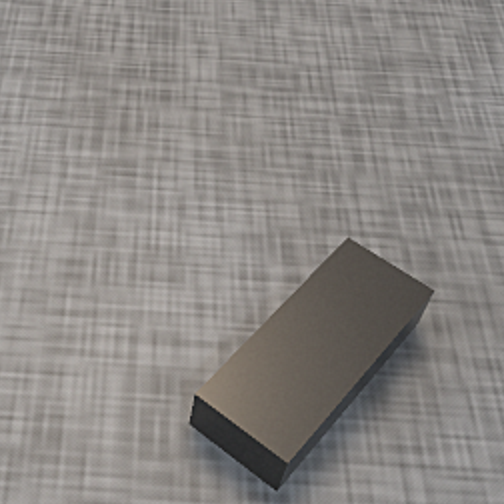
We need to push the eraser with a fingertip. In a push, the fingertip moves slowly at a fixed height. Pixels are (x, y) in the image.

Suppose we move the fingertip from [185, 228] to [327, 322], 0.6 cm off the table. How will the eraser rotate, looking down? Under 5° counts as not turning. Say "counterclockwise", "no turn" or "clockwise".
clockwise
